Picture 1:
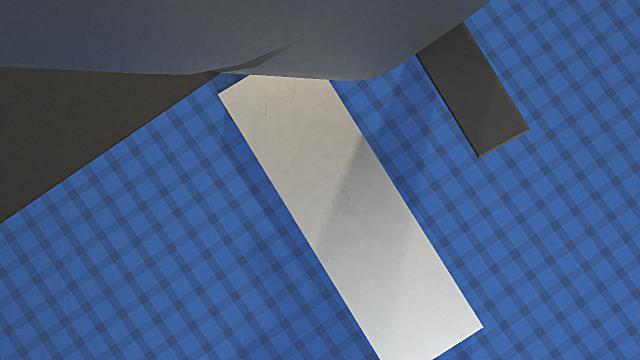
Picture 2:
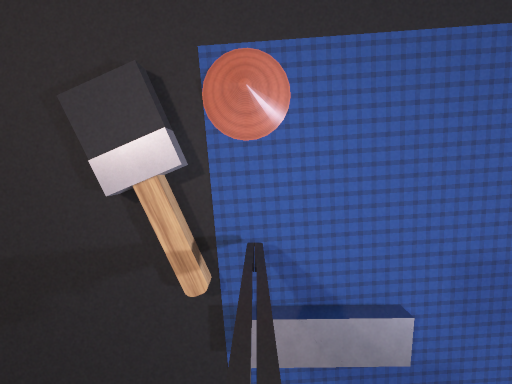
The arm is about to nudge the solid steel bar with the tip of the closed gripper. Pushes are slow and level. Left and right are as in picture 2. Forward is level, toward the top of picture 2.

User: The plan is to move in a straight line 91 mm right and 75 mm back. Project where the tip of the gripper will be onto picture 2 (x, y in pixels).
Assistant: [374, 340]

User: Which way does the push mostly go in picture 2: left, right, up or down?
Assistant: right

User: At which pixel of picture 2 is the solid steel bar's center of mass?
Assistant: [322, 335]

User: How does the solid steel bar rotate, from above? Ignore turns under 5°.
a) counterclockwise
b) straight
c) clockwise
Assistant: c
